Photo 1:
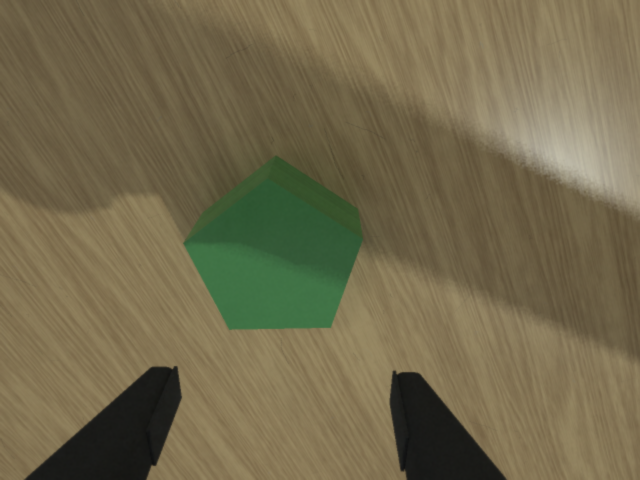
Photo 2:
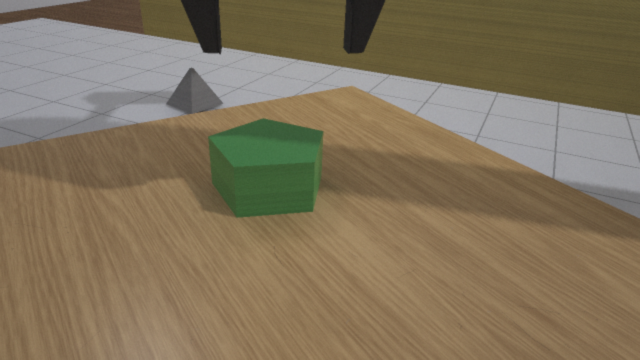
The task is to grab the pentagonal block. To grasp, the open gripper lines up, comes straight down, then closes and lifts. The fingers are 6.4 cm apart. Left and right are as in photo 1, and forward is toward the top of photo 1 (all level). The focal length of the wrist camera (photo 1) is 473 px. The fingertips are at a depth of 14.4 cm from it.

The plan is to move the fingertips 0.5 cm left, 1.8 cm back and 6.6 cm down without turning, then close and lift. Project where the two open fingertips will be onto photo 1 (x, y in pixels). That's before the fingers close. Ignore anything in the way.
[214, 309] and [358, 312]

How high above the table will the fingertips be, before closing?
2.1 cm

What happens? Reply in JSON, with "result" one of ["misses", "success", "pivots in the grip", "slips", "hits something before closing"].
{"result": "success"}
